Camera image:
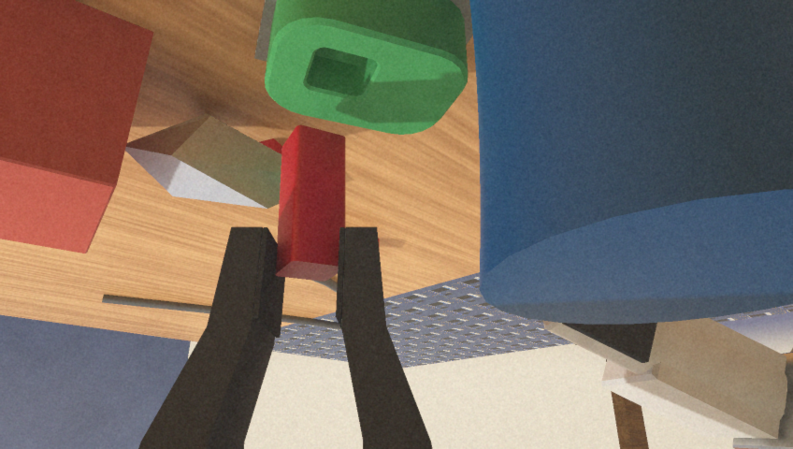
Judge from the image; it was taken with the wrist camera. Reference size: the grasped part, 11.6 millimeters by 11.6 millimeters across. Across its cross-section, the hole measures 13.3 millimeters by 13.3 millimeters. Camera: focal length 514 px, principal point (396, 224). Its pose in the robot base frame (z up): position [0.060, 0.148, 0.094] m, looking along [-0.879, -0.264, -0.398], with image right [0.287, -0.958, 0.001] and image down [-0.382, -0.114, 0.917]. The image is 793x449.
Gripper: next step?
Swing the grasped part's rear end 2.2° to the left, pivoting on its tip. Twist it 8.9° anticlockwise, as seen from its rear end. Move the grasped part 5.1 mm to the right and 12.2 mm nearer to the camera. Then push it straight in.
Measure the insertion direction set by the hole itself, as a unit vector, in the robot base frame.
[0.00, 0.00, -1.00]
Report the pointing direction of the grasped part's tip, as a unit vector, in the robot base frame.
[0.02, 0.04, -1.00]
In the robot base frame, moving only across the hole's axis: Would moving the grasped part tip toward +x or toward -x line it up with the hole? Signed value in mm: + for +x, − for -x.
+12.7
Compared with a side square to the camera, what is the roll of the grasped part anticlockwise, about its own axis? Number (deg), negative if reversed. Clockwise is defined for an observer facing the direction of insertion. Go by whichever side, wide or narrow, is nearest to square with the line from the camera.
-20.6
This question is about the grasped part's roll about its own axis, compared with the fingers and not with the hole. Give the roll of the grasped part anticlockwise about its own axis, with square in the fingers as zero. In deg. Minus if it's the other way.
-29.9
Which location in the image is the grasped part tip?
(313, 142)
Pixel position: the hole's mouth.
(341, 75)
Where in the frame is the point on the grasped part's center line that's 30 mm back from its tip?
(309, 268)
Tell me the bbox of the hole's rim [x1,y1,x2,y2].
[304, 47, 380, 100]
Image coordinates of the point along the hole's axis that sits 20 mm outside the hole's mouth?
(336, 155)
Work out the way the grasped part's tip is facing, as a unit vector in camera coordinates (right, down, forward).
[-0.03, -0.93, 0.37]
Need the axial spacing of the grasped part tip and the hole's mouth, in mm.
9.9 mm
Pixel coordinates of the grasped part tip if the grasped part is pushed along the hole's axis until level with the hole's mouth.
(316, 107)
